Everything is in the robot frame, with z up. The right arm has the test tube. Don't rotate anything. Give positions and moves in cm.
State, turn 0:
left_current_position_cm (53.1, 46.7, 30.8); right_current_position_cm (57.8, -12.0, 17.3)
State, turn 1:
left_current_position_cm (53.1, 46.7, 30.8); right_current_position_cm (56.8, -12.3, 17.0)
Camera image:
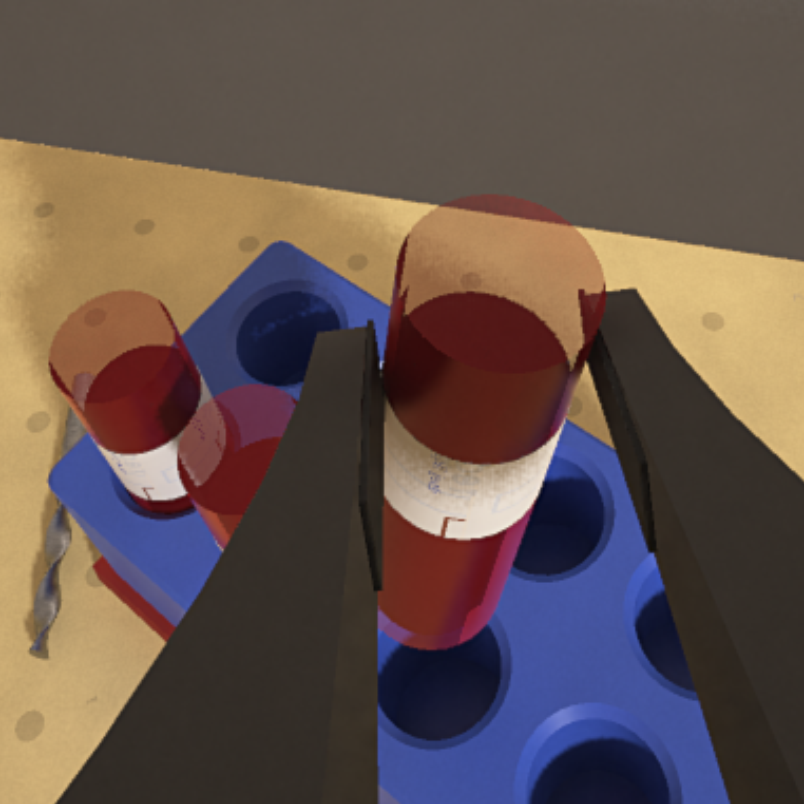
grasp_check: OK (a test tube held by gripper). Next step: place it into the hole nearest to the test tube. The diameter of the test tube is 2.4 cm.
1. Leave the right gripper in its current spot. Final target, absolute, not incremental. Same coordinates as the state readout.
(56.8, -12.3, 17.0)
